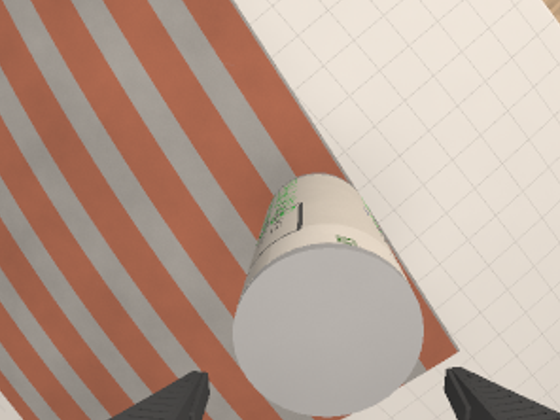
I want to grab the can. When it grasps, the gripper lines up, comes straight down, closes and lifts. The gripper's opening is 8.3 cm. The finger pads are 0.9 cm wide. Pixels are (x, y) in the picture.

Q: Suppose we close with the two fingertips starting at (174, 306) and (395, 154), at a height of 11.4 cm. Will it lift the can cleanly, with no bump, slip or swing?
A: No.
